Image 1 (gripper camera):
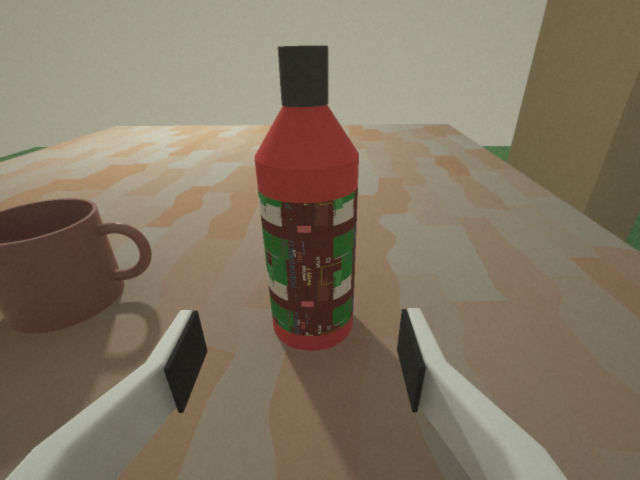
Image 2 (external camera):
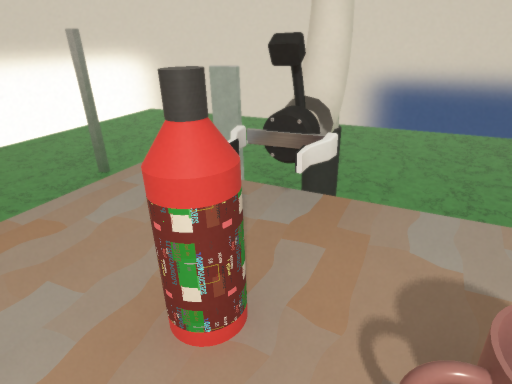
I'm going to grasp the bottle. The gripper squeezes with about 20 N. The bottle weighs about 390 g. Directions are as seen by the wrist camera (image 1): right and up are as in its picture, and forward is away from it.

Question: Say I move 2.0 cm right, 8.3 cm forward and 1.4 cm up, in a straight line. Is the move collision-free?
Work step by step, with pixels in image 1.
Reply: Path of the gripper's tip: (300, 330) to (339, 272)
Height above the table: 10.2 cm to 7.5 cm
Nothing is in the way.
Answer: Yes.
